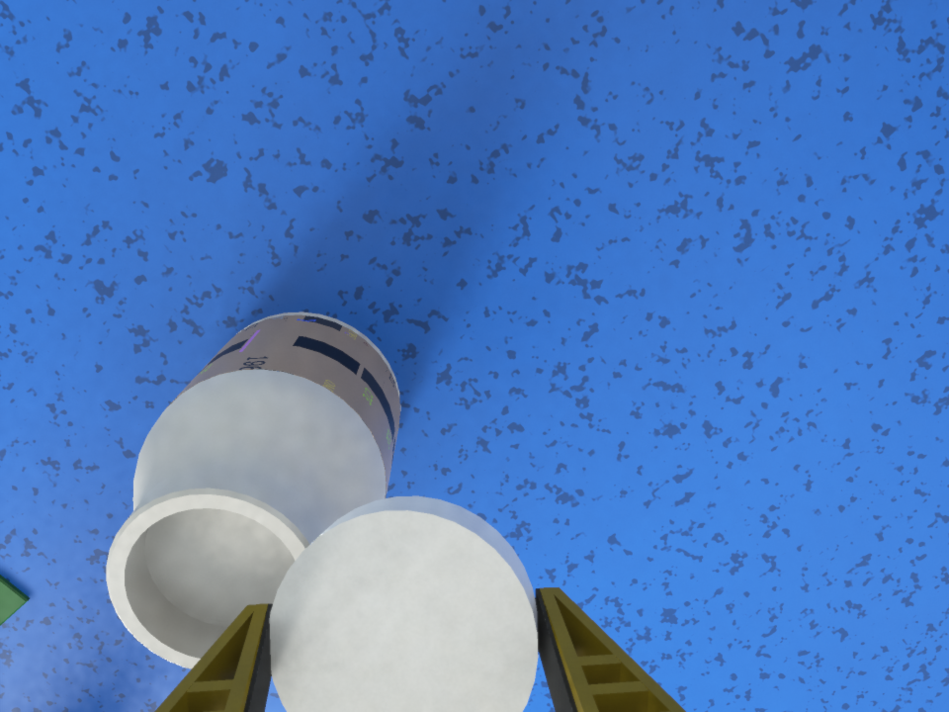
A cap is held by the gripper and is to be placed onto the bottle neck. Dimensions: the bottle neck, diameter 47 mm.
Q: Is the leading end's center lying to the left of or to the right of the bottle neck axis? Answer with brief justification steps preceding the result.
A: Leading end at [412, 620], bottle neck at [213, 587]
Gap along the axis ≈ 10.6 mm
Pushed straight on, it lands at [414, 590]
Its miss has a component of 194.0 px to the right
Scale that way ≈ 4.6 px/mm
Offset = 194.0 / 4.6 = 42.2 mm
Answer: Right

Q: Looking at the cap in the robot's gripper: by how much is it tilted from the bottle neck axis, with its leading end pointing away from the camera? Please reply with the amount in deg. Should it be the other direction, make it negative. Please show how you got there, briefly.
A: Leading end at [412, 620]
10 mm back along its center line: [404, 638]
If it were straight, that would be at [409, 652]
The difference has a component of 10.7 px nearer to the camera
At about 4.36 px/mm, that's 10.7 / 4.36 = 2.5 mm
Its back end leans asin(2.5 / 10) = 14° that way, so its leading end points further from the camera
Answer: +14

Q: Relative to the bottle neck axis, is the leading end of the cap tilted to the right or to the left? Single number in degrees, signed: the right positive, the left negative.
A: +10
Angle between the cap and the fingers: 19 degrees
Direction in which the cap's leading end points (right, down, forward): [0.07, -0.02, 1.00]
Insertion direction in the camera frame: [-0.02, -0.31, 0.95]
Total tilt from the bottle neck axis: 17 degrees
